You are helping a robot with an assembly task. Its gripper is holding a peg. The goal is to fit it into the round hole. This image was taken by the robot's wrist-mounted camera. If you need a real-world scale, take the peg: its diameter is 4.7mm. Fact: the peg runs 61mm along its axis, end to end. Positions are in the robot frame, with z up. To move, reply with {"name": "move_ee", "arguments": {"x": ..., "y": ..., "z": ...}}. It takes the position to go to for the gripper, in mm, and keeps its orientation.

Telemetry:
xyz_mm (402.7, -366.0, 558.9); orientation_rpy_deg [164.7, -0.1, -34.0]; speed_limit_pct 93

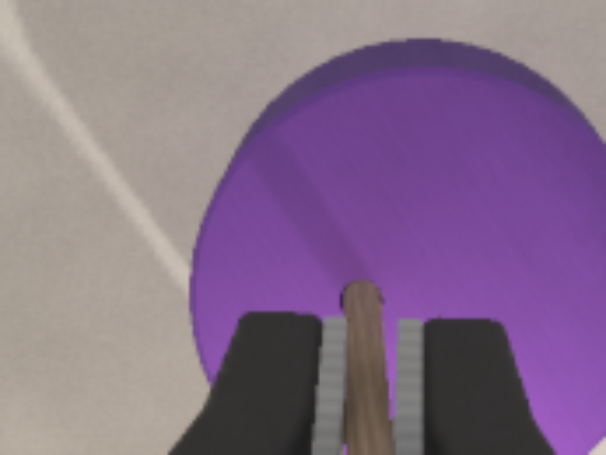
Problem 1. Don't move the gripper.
{"name": "move_ee", "arguments": {"x": 402.7, "y": -366.0, "z": 558.9}}
